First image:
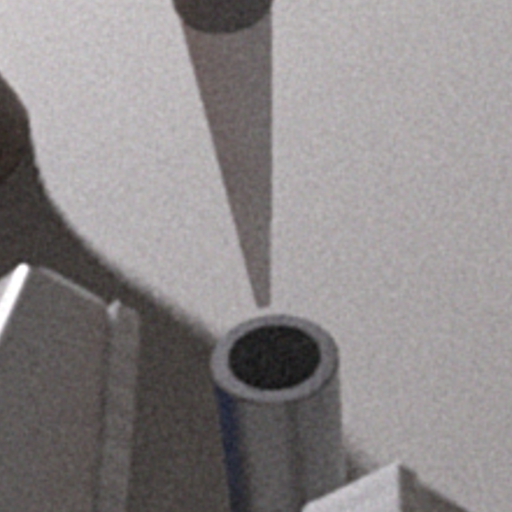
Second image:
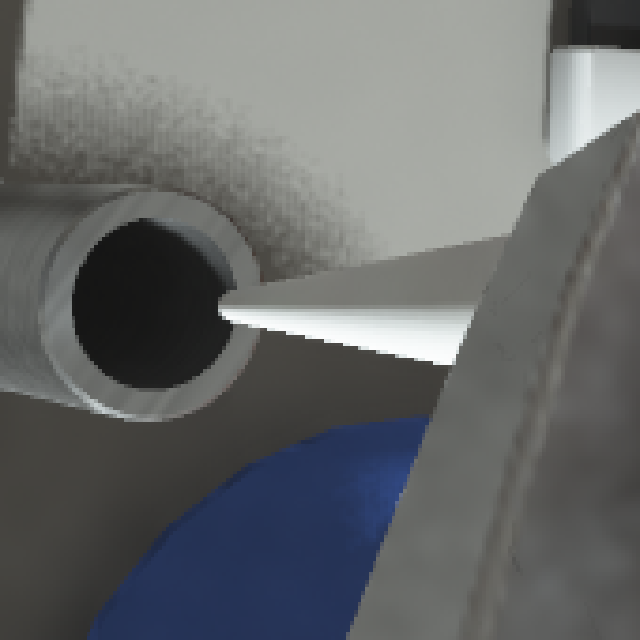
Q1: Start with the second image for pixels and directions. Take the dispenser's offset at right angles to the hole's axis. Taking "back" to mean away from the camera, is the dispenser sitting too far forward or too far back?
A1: too far back

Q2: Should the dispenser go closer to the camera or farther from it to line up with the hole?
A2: Closer

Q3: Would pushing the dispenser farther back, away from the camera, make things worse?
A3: Yes

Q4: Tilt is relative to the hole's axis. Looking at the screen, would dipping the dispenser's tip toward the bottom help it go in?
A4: No

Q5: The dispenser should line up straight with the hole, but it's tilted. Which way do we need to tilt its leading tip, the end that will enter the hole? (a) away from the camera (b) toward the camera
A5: a

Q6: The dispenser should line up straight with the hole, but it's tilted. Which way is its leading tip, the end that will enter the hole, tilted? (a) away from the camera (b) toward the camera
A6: b
